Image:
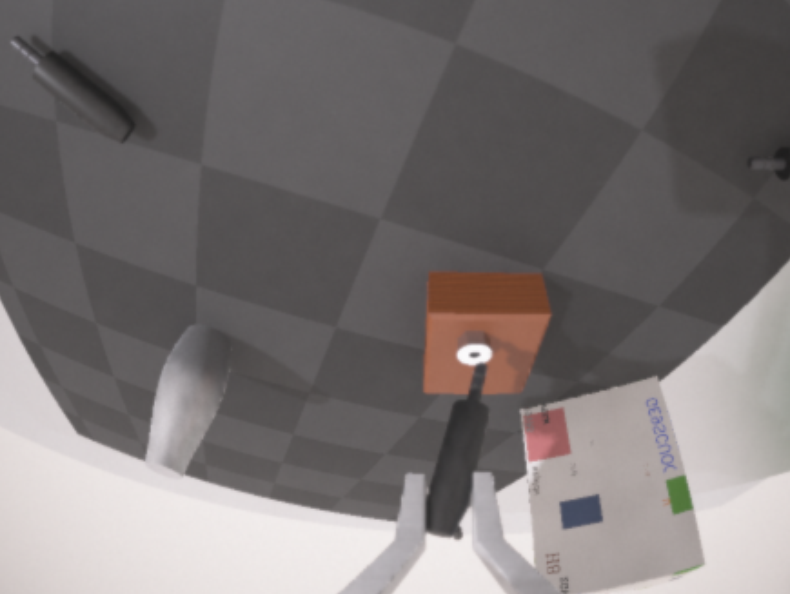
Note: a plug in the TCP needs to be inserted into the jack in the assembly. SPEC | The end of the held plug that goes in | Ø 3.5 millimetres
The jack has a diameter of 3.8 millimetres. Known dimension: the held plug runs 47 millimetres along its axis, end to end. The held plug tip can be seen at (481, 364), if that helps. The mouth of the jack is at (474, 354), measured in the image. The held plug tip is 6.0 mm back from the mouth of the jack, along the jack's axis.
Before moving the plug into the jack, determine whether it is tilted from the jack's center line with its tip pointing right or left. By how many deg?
Right, 14°

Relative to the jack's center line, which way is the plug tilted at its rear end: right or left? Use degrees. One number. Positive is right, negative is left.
-14

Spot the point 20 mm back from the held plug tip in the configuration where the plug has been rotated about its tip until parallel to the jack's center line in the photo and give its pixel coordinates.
(486, 430)

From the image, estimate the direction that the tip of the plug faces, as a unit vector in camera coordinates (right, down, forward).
[0.28, -0.64, 0.72]

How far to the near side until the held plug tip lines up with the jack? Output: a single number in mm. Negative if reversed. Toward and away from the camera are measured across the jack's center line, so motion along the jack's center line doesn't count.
-3.8

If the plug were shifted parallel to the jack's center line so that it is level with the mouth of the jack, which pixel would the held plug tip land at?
(480, 346)

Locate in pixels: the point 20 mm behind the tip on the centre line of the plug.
(466, 429)

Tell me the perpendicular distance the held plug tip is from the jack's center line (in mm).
4.2 mm
